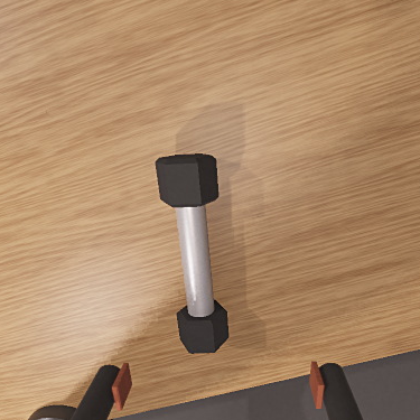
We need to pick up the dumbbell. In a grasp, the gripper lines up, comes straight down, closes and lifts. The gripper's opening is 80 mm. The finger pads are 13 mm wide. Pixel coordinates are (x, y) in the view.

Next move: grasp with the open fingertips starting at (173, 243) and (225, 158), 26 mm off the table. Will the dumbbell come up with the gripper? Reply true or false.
false
